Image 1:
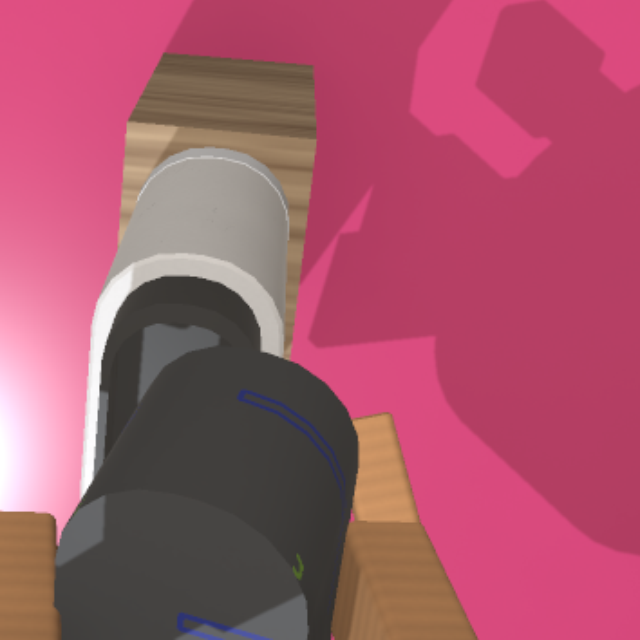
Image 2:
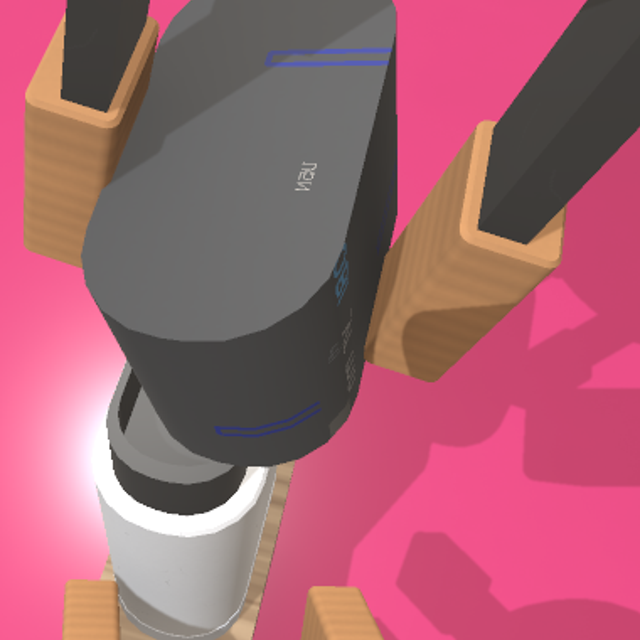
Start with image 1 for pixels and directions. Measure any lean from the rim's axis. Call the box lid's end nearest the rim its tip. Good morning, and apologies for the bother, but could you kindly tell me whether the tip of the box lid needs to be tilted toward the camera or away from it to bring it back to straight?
Away
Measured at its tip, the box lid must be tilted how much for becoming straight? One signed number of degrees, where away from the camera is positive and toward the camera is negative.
+8°
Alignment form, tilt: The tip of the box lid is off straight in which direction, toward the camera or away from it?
The tip is off straight by 8° toward the camera.
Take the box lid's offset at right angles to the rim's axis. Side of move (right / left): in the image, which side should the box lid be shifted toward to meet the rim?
Left
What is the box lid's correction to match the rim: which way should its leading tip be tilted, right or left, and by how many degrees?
Left, 10 degrees
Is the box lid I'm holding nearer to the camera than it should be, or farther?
It's nearer than it should be.
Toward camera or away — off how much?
1.2 mm toward the camera.
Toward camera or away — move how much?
1.2 mm away from the camera.
